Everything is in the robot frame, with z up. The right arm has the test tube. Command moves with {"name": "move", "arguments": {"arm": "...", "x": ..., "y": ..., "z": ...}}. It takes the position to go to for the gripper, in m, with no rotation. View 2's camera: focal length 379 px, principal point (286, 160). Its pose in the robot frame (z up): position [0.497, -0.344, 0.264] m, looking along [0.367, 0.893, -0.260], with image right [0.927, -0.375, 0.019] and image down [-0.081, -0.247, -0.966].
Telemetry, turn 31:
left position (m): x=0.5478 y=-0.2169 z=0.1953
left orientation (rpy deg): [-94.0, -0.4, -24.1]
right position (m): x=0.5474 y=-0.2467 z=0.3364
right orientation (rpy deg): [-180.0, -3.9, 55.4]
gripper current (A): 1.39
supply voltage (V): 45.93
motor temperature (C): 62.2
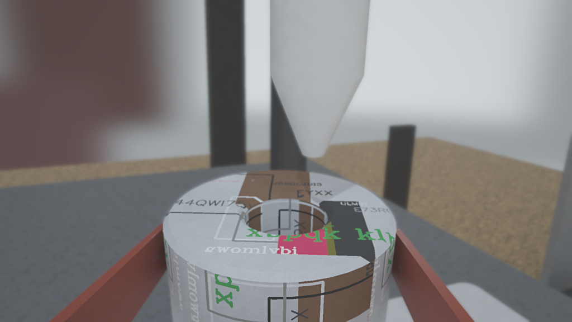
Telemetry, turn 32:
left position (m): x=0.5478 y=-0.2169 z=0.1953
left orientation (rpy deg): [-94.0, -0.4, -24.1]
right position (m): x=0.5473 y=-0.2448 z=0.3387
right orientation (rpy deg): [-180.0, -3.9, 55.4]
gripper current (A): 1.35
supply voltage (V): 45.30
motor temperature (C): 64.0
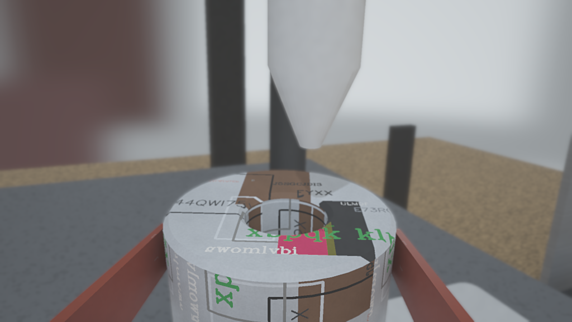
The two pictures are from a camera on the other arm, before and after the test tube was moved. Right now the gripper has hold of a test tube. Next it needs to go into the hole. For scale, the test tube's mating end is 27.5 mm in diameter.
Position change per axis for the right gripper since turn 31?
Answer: x=-0.0001 y=0.0019 z=0.0023
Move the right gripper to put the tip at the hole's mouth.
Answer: {"name": "move", "arguments": {"arm": "right", "x": 0.5447, "y": -0.2317, "z": 0.3116}}
